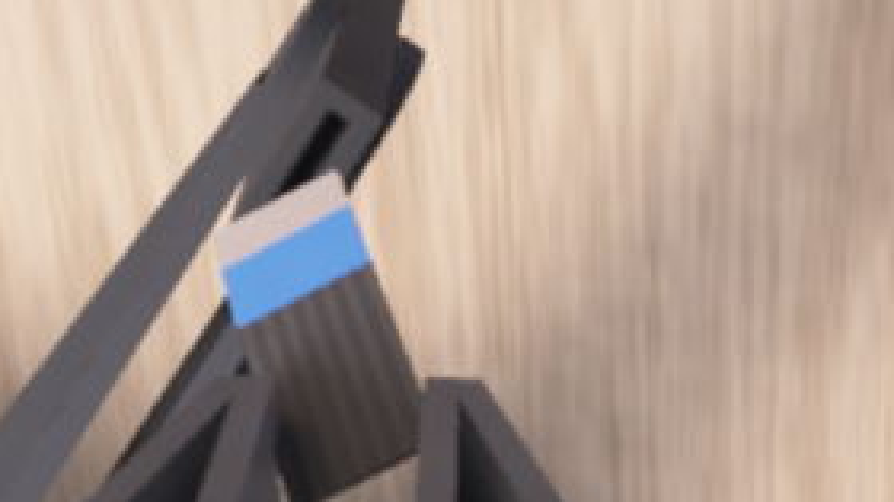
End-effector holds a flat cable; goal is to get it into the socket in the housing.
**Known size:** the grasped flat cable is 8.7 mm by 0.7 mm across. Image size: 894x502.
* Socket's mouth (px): [302, 177]
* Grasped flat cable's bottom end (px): [274, 206]
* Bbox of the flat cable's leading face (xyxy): [209, 169, 340, 242]
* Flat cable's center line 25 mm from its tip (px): [358, 456]
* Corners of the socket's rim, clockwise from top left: [330, 112], [350, 124], [275, 240], [256, 228]
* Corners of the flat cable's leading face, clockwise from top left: [209, 234], [335, 169], [340, 177], [215, 242]
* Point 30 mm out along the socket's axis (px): [252, 351]
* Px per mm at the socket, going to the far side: 14.5
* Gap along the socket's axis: 12 mm
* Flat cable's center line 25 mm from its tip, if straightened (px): [224, 367]
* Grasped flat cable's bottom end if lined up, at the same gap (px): [285, 237]
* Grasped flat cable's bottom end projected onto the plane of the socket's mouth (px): [293, 148]

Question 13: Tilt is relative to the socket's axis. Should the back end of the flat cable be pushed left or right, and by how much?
Left, 18.5°

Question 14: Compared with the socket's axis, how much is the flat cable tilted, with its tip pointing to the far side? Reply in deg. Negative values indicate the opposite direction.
-7.7

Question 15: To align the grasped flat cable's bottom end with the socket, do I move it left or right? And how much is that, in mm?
Right, 1 mm

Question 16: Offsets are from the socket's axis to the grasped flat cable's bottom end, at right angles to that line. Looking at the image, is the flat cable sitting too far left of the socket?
Yes

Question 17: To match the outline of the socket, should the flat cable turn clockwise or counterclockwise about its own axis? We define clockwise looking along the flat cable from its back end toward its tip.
Counterclockwise

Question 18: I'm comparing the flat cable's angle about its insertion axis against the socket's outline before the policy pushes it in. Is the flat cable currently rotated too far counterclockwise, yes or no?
No.

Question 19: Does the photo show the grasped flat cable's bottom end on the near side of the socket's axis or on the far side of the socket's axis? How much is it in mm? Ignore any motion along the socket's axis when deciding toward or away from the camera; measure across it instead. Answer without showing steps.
Near side, 2 mm

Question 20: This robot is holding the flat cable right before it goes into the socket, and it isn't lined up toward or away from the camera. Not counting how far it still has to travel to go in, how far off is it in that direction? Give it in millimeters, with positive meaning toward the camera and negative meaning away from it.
+2 mm
